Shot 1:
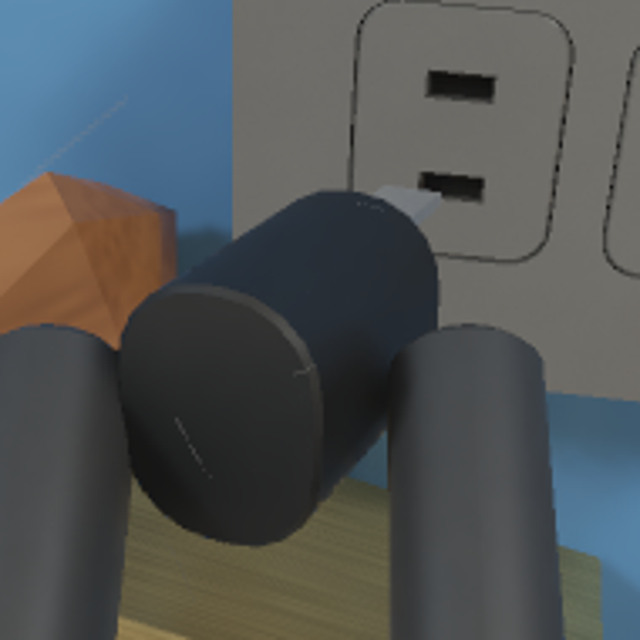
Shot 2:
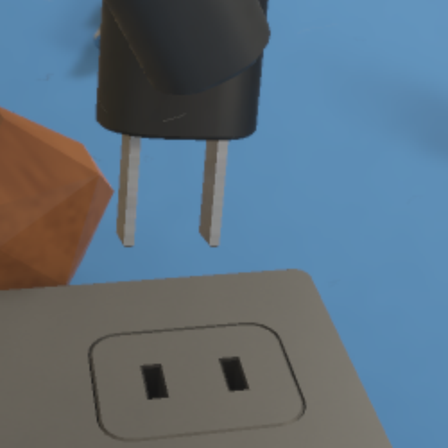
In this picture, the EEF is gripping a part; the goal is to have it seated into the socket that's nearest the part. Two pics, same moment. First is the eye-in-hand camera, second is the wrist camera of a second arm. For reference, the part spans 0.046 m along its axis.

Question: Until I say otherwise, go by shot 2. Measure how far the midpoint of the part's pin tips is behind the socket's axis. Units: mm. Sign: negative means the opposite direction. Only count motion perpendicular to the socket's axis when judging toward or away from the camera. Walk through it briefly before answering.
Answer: Shot 2: tip at (167, 241), socket at (194, 377)
Shot 1: tip at (411, 251), socket at (455, 138)
Let g be the gap along the axis, d the offset away from shot 2's camera, and s the offset to the right in shot 2
s ≈ -4.9 mm
In shot 2 it looks 19.5 mm out along the axis: 0.77 g + 0.64 d + 0.01 s = 19.5
In shot 1 it looks -2.2 mm across the axis (right is positive): -1.0 d + 0.08 s = -2.2
Solving: g = 23.9 mm, d = 1.8 mm
Final answer: 1.8

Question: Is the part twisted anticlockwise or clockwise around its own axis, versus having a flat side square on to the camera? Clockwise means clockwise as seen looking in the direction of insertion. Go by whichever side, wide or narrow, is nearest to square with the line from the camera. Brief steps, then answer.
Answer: Across its tip, its midline runs from (119, 241) to (213, 241)
Square to the camera, that would run from (118, 237) to (215, 244)
So it's rolled about 14° anticlockwise
Final answer: anticlockwise

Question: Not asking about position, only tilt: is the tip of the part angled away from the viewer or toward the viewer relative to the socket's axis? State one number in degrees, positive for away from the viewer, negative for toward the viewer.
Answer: -15

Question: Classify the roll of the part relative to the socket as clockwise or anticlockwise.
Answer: anticlockwise

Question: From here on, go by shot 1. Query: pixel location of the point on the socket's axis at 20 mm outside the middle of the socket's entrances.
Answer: (442, 201)

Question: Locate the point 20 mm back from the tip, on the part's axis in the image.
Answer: (341, 313)

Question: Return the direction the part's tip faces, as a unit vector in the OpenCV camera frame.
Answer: [0.36, -0.41, 0.84]

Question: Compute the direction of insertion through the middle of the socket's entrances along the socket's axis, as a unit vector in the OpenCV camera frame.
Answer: [0.13, -0.53, 0.84]

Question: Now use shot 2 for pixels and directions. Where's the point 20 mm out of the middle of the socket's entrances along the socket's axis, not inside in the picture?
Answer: (199, 272)

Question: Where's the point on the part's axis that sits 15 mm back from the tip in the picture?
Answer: (174, 142)

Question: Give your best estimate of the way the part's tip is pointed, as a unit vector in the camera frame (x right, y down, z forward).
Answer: [-0.09, 0.97, 0.24]

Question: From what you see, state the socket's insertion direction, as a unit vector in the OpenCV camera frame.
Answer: [-0.05, 0.87, 0.49]

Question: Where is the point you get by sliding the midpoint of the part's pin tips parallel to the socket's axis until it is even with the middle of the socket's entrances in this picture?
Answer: (163, 369)

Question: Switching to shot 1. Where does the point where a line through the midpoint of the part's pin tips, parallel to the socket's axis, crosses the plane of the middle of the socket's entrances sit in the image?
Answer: (430, 170)

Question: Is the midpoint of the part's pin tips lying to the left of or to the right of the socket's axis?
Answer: left
